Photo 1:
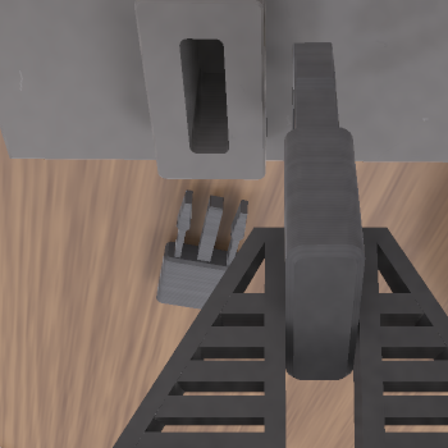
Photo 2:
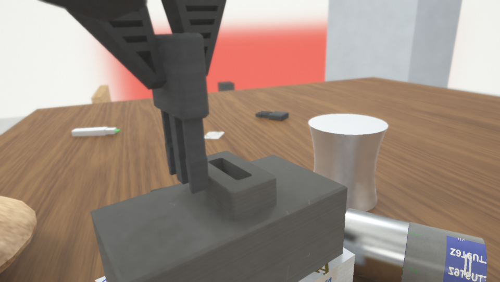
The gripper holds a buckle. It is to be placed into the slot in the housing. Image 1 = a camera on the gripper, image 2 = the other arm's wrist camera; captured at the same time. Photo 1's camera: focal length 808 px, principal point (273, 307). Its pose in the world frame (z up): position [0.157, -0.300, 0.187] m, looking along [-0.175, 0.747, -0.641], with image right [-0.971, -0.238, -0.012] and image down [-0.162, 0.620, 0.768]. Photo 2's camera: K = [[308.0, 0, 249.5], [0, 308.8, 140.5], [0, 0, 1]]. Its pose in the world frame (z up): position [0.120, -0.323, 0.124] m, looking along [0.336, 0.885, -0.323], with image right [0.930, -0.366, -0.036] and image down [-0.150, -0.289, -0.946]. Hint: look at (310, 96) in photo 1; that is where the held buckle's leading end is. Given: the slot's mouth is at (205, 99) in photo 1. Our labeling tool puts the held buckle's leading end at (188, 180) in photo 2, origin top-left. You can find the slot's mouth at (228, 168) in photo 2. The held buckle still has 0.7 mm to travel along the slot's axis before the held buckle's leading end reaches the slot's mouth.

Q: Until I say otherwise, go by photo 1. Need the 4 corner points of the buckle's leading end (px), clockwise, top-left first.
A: (292, 42), (332, 42), (327, 144), (291, 145)
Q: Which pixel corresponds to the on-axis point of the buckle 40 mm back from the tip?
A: (320, 278)
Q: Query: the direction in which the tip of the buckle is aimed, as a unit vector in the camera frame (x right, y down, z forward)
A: [0.00, -0.76, 0.65]
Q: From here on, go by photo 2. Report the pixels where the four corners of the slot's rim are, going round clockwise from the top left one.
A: (207, 161), (221, 157), (253, 175), (237, 180)
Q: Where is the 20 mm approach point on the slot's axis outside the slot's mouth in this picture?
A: (225, 116)
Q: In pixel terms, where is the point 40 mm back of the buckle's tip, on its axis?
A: (174, 60)
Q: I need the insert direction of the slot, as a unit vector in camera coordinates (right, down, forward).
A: [0.04, 0.95, 0.32]
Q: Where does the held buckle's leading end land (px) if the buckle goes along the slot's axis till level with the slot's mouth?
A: (188, 182)
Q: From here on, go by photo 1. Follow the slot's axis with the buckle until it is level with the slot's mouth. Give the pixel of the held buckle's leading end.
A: (310, 94)
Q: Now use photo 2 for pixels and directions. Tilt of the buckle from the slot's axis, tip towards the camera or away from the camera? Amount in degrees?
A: away, 1.1°
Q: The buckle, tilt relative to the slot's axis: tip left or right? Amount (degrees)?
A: right, 0.3°
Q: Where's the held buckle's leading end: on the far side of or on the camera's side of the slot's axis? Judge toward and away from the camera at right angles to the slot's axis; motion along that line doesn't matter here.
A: camera's side
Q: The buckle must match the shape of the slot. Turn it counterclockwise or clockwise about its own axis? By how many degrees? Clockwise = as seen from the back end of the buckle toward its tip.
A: clockwise, 0.6°
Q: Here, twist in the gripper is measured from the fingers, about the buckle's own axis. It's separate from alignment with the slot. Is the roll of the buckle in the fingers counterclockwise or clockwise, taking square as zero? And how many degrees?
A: counterclockwise, 0.6°
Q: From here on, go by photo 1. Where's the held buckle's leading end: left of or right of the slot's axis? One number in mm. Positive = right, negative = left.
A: 17
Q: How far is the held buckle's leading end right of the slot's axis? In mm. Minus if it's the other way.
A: 17
